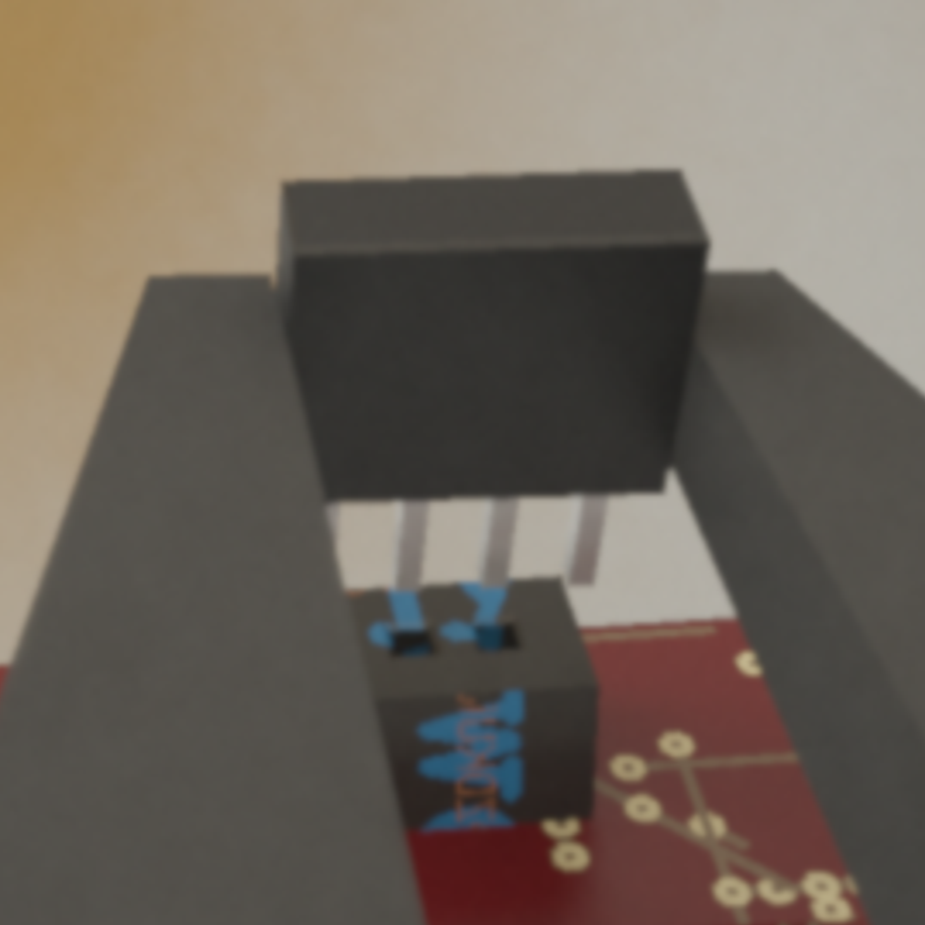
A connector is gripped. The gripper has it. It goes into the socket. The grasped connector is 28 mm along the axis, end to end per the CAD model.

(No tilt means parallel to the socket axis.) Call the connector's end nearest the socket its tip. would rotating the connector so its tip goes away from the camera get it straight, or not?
no
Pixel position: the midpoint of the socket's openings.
(369, 641)
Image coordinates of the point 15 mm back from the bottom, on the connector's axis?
(470, 391)
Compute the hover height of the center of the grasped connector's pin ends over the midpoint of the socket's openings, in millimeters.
5
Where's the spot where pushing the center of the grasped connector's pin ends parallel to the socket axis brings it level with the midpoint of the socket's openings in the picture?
(448, 641)
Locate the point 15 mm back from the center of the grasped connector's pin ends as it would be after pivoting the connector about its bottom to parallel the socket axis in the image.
(450, 367)
